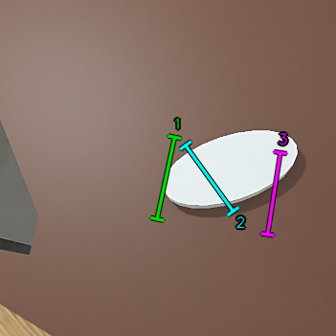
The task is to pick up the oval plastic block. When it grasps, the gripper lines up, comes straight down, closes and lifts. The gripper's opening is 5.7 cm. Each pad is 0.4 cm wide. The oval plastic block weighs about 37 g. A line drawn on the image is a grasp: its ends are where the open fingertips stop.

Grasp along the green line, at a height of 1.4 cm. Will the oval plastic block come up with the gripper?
No.
